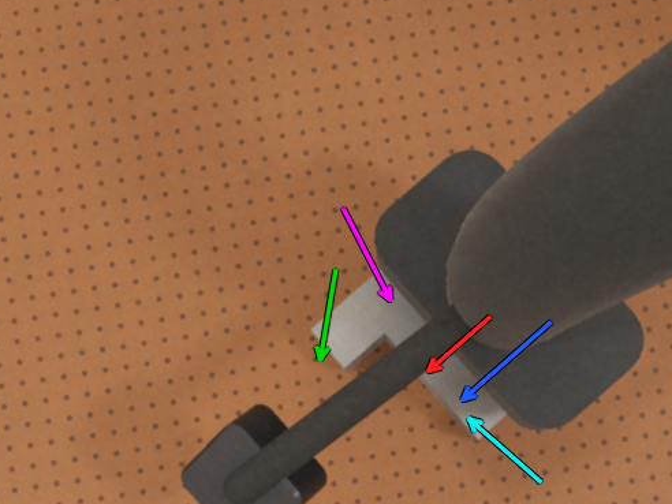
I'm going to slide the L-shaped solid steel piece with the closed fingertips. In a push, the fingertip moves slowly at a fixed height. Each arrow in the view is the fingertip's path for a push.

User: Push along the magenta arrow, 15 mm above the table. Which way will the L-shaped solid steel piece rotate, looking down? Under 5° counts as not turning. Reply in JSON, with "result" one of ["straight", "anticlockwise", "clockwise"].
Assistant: {"result": "straight"}
